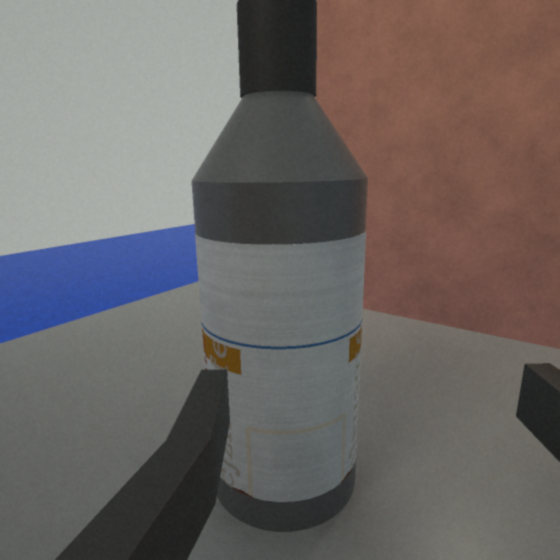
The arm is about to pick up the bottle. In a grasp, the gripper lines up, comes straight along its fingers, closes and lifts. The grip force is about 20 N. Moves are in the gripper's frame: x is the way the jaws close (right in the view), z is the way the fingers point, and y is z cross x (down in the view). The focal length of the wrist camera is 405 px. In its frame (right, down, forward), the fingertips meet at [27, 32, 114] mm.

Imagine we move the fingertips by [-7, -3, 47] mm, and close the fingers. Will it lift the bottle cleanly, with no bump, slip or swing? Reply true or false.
false

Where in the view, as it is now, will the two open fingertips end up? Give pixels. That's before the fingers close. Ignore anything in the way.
[223, 323] and [432, 319]

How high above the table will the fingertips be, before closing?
82 mm

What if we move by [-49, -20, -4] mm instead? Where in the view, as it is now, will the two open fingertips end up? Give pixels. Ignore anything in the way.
[34, 340] and [351, 334]

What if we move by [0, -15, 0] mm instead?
[225, 347] and [528, 341]

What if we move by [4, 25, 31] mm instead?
[253, 408] and [474, 404]
